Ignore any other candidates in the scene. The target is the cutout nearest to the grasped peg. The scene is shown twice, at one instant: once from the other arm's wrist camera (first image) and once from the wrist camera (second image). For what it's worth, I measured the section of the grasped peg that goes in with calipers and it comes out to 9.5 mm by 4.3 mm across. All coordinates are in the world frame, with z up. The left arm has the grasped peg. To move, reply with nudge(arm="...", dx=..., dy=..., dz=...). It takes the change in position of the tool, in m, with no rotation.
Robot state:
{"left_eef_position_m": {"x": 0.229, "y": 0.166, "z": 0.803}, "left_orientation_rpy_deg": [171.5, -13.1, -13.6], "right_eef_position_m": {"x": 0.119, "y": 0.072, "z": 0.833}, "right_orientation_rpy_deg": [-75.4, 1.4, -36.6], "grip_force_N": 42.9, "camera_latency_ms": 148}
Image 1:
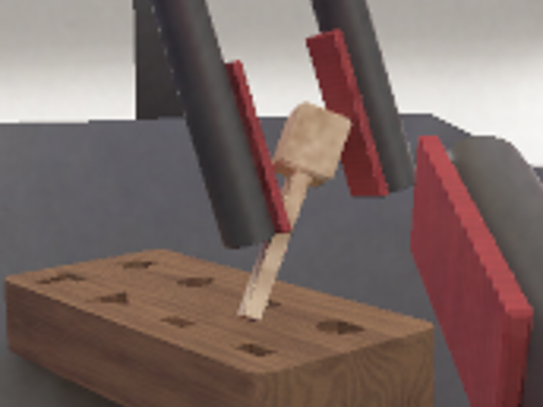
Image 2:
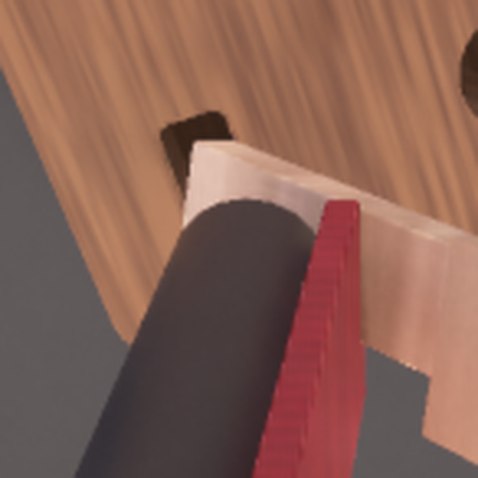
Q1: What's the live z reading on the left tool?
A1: 0.803 m

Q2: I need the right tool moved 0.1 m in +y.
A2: nudge(arm="right", dx=0.000, dy=0.100, dz=0.000)
